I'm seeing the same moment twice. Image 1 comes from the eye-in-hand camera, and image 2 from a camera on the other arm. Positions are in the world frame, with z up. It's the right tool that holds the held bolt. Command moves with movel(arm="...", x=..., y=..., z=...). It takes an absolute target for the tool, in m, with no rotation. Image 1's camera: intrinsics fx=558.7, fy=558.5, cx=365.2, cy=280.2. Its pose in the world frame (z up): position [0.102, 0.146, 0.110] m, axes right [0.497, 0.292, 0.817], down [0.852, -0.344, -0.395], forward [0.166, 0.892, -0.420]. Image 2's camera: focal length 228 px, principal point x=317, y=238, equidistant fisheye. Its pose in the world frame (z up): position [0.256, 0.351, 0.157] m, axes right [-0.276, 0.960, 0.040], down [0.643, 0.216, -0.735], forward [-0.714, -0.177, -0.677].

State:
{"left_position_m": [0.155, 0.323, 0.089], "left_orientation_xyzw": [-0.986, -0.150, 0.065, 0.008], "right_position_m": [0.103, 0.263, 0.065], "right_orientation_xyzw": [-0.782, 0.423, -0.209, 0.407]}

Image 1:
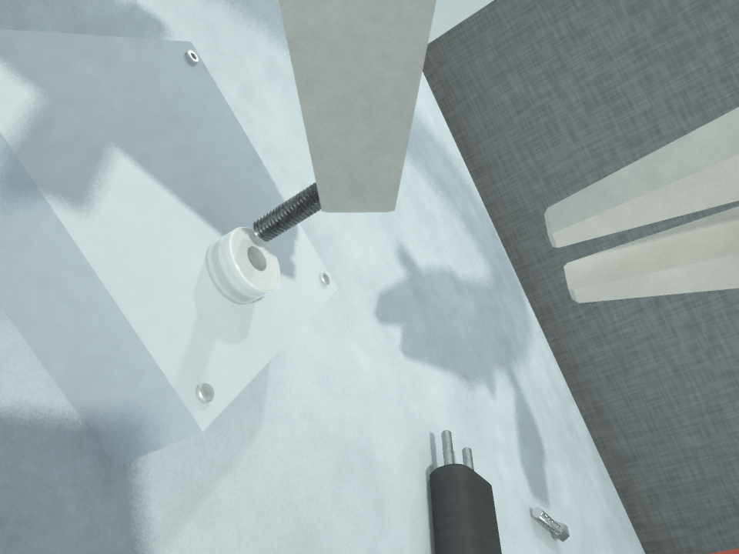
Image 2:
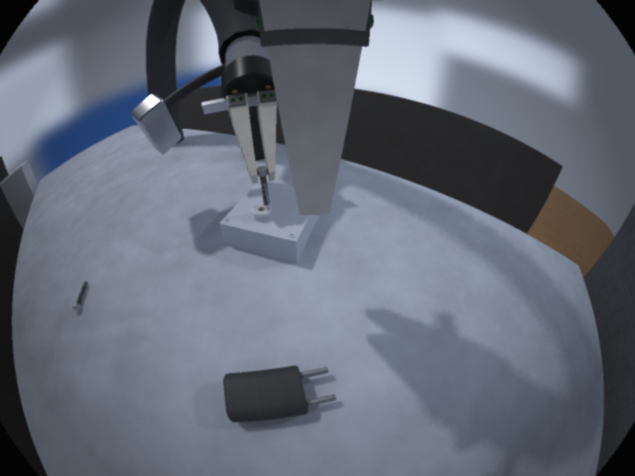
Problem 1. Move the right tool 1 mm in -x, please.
movel(arm="right", x=0.102, y=0.263, z=0.065)
